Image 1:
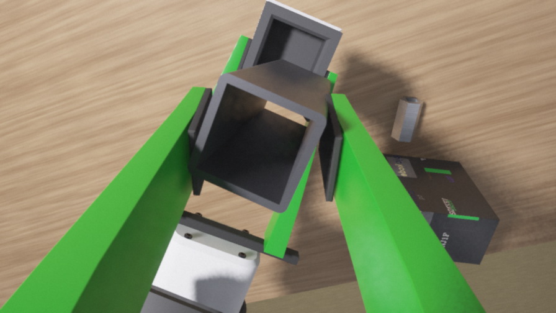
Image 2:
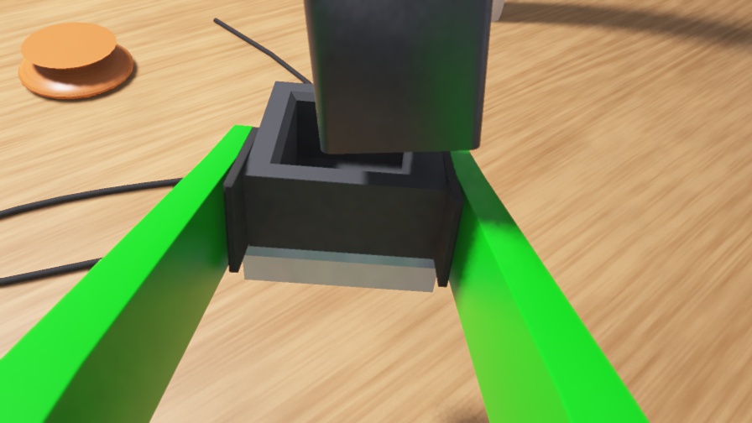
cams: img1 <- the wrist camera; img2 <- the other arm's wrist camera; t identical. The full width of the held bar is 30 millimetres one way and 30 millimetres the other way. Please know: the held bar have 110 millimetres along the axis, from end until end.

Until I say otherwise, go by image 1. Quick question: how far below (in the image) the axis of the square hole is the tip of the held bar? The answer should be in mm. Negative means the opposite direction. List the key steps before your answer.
Leading end at [294, 95], square hole at [289, 56]
Gap along the axis ≈ 14.1 mm
Pushed straight in, it lands at [294, 90]
Its miss has a component of 33.7 px toward the bottom of the picture
Scale that way ≈ 1.81 px/mm
Offset = 33.7 / 1.81 = 18.6 mm
=> 18.6
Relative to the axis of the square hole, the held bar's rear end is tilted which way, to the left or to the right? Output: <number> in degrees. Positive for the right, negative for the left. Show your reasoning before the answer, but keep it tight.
Leading end at [294, 95]
50 mm back along its center line: [282, 110]
If it were straight, that would be at [295, 121]
The difference has a component of 12.4 px to the left
At about 2.43 px/mm, that's 12.4 / 2.43 = 5.1 mm
Its rear end leans asin(5.1 / 50) = 6° that way, so its leading end points to the right
=> -6
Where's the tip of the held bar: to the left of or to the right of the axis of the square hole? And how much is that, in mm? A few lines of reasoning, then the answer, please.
Leading end at [294, 95], square hole at [289, 56]
Gap along the axis ≈ 14.1 mm
Pushed straight in, it lands at [294, 90]
Its miss has a component of 5.9 px to the right
Scale that way ≈ 1.8 px/mm
Offset = 5.9 / 1.8 = 3.3 mm
=> Right, 3.3 mm
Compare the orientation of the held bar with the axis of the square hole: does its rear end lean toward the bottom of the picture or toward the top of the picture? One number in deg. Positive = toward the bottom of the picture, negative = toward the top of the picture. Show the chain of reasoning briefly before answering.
Leading end at [294, 95]
50 mm back along its center line: [282, 110]
If it were straight, that would be at [295, 121]
The difference has a component of 10.8 px toward the top of the picture
At about 2.36 px/mm, that's 10.8 / 2.36 = 4.6 mm
Its rear end leans asin(4.6 / 50) = 5° that way, so its leading end points toward the bottom of the picture
=> -5
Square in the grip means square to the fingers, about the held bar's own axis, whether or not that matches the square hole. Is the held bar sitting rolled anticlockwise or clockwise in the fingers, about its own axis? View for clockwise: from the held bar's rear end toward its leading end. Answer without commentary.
Clockwise
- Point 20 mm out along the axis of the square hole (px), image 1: [288, 61]
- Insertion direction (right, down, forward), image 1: [0.04, -0.36, 0.93]
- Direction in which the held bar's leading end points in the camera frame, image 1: [0.14, -0.27, 0.95]
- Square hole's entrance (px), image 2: [351, 129]
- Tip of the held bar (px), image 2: [399, 114]
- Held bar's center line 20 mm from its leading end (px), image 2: [397, 16]
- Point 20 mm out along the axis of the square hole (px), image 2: [356, 51]
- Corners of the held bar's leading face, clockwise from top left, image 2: [332, 86], [463, 82], [482, 150], [319, 154]
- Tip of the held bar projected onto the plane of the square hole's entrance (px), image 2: [391, 170]
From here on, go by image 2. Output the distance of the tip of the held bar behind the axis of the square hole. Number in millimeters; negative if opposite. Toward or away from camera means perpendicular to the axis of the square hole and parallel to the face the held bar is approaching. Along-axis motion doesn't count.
-15.7
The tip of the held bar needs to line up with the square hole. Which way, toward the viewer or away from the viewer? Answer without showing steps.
Away
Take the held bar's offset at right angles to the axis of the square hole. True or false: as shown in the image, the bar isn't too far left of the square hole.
True
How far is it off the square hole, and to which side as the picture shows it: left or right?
10.4 mm to the right
